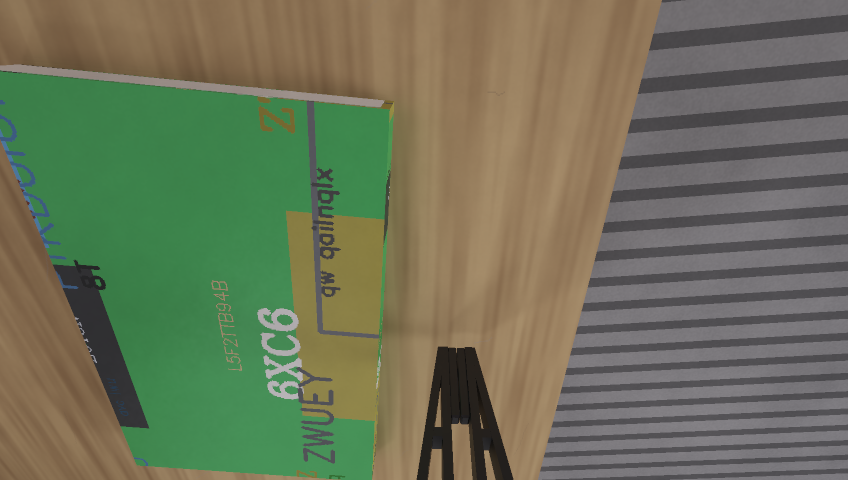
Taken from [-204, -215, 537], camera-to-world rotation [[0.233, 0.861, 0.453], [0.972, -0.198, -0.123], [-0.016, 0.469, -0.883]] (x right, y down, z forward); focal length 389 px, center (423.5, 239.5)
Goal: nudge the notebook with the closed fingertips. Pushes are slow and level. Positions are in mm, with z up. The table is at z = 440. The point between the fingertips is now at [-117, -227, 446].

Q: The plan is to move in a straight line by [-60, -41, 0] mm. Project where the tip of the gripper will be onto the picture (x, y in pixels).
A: [253, 204]

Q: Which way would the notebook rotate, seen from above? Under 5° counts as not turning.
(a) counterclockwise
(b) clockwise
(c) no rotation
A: a
